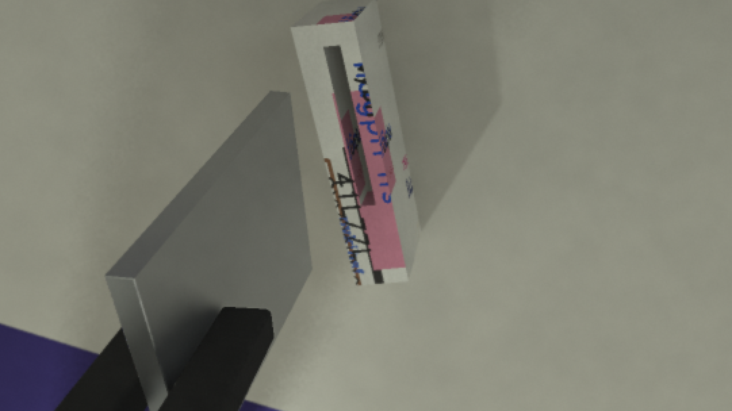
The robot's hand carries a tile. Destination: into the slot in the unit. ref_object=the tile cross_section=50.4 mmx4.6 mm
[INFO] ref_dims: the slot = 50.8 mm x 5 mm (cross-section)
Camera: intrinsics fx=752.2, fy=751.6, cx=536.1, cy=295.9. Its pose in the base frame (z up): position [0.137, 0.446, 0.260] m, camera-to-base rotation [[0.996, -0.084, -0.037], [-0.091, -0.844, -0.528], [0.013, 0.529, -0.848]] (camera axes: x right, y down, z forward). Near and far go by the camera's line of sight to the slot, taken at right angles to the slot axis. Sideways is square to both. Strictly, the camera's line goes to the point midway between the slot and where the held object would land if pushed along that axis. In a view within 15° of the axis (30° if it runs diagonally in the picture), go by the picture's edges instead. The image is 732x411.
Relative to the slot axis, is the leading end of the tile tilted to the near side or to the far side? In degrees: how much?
Near side, 6°
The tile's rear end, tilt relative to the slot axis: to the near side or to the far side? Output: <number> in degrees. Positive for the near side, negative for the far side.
-6
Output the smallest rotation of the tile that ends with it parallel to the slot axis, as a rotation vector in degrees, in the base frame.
[-4, 5, 0]
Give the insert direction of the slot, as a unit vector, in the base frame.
[0.00, 0.00, -1.00]
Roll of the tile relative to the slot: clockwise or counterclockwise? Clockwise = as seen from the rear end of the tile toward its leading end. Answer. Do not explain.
Clockwise
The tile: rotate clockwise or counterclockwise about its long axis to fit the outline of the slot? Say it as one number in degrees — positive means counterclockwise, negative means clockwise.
10
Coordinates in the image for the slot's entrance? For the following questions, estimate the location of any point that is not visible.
(351, 130)
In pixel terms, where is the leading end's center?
(293, 186)
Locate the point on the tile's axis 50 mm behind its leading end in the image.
(214, 306)
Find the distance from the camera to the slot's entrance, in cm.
24.3 cm
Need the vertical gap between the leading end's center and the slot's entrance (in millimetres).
45.7 mm
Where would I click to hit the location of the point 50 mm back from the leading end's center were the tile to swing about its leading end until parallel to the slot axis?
(227, 289)
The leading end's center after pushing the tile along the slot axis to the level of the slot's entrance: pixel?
(332, 126)
